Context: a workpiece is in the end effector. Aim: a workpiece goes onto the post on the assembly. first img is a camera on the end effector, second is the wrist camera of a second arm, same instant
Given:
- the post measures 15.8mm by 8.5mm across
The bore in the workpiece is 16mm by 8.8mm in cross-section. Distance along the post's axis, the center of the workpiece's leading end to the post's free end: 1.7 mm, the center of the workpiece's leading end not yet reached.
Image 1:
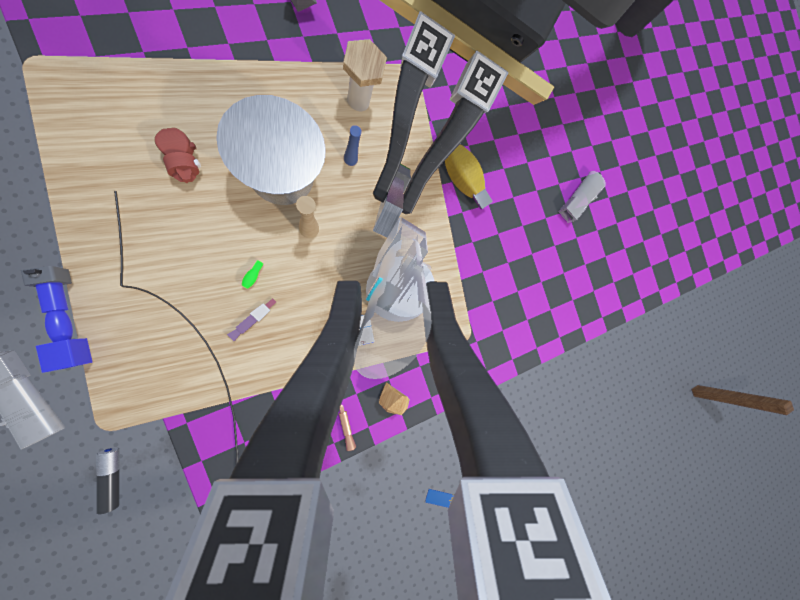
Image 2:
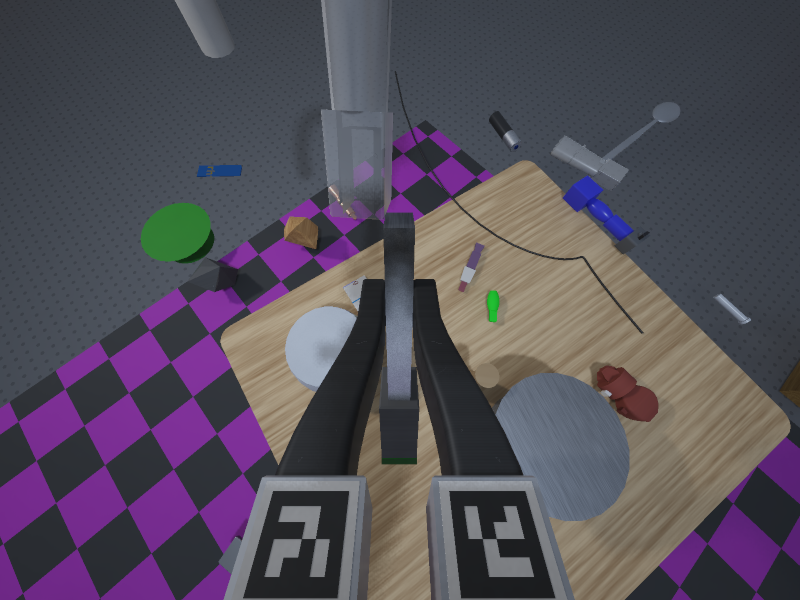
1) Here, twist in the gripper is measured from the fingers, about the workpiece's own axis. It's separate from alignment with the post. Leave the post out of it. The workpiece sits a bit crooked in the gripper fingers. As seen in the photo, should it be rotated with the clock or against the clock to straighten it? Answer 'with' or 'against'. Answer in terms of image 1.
against
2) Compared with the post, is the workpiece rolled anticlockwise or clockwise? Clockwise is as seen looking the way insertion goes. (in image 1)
Clockwise
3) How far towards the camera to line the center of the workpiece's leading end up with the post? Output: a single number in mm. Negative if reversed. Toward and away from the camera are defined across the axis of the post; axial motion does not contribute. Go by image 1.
10.2
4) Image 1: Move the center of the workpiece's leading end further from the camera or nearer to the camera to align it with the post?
Nearer
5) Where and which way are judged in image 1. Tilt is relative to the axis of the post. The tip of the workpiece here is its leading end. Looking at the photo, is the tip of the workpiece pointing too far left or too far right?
It's pointing too far right.
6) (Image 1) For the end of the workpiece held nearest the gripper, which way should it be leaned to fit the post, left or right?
right
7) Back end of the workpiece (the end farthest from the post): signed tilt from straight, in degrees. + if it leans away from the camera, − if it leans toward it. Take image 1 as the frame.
-2°
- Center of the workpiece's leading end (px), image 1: (401, 243)
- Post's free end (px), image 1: (387, 220)
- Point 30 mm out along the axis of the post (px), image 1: (383, 243)
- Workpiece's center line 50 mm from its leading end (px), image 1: (396, 292)
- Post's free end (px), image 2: (399, 219)
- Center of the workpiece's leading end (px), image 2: (363, 207)
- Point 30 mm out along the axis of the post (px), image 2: (399, 91)
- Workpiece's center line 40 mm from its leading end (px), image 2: (358, 31)
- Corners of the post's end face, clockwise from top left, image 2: (385, 212), (412, 212), (415, 228), (383, 228)
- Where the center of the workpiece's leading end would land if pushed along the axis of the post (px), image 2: (363, 213)
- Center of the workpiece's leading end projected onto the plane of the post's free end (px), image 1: (401, 242)
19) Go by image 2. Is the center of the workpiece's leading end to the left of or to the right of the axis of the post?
Left
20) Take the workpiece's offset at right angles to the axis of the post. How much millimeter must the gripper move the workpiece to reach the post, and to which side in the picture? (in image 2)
10.5 mm to the right
